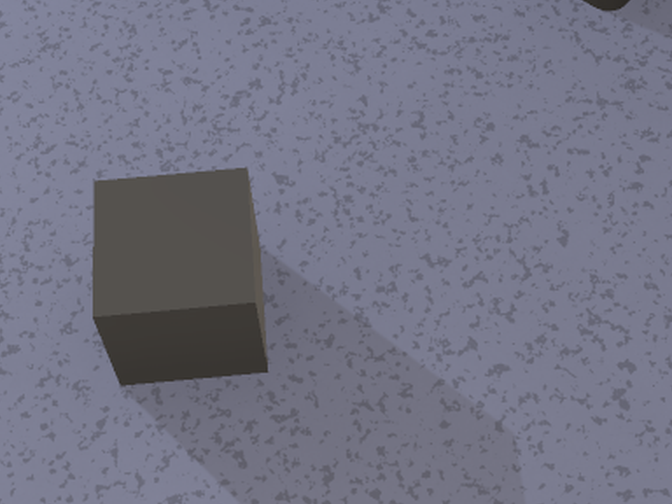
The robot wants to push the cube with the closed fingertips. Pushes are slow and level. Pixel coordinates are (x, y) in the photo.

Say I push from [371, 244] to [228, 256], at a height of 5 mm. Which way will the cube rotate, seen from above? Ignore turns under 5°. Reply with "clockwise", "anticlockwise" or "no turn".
anticlockwise

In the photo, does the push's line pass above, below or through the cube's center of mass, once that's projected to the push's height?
Above it

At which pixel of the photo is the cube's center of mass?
[182, 278]

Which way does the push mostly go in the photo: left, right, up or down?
left
